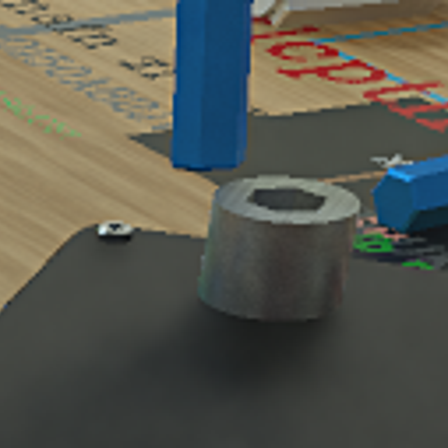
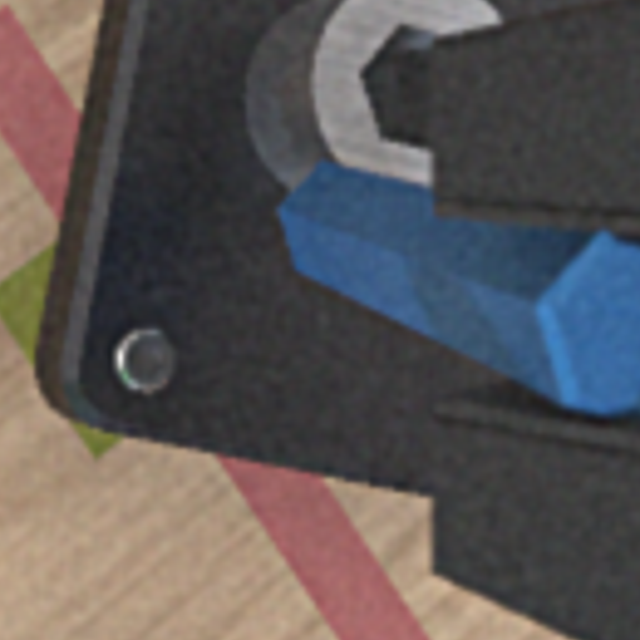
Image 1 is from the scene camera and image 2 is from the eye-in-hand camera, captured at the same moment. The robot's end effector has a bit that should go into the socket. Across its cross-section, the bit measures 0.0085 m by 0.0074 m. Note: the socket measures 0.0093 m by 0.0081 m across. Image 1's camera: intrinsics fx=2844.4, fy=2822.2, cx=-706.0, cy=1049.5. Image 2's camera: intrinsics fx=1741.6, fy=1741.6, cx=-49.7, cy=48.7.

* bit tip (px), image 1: (207, 167)
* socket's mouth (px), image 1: (286, 199)
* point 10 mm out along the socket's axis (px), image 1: (302, 110)
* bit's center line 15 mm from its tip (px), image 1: (213, 30)
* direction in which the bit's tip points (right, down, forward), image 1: [0.08, 0.92, 0.39]
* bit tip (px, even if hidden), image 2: (338, 221)
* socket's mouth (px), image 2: (421, 88)
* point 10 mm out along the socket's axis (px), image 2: (502, 74)
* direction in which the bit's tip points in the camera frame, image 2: [-0.05, 0.00, 1.00]
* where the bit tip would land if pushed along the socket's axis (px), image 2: (332, 221)
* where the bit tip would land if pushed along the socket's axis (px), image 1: (206, 175)
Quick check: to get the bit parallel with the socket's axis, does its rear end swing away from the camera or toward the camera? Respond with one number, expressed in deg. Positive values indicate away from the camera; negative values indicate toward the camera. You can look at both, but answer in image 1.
-11
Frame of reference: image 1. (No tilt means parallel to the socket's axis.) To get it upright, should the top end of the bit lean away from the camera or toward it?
toward
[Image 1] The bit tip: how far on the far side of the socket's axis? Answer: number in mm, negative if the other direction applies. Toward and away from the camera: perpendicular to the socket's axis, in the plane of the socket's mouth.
6.6
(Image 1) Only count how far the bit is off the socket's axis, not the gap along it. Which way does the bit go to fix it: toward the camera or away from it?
Toward the camera, 6.6 mm.
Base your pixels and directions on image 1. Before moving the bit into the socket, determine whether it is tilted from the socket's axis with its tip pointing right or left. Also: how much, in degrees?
right, 7°
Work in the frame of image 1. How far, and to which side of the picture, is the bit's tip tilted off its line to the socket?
7° to the right
